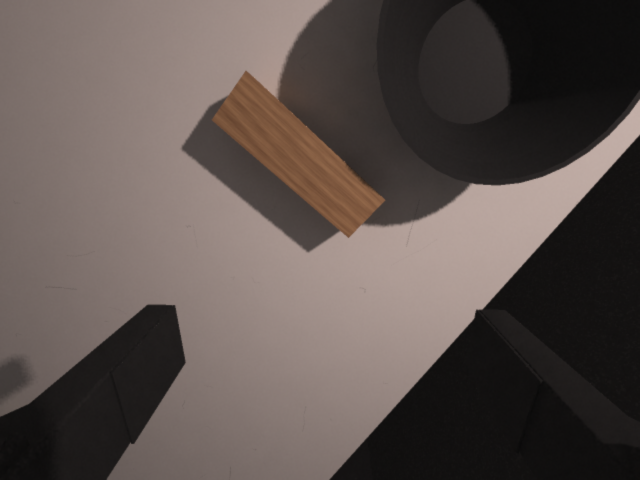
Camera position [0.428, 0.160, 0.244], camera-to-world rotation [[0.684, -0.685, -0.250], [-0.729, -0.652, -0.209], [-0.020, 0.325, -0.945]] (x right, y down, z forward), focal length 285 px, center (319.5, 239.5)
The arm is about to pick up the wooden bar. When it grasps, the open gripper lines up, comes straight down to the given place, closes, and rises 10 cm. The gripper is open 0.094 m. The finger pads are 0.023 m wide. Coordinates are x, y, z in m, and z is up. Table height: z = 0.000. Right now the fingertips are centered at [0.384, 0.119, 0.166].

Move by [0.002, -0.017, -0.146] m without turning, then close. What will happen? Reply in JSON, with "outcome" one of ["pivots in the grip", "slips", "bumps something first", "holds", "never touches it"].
{"outcome": "slips"}

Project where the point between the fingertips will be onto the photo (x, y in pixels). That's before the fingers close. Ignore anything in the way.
[341, 232]

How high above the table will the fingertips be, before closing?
0.020 m

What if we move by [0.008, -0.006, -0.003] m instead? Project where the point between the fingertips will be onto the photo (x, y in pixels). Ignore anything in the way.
[353, 326]

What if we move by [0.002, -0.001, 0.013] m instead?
[331, 364]
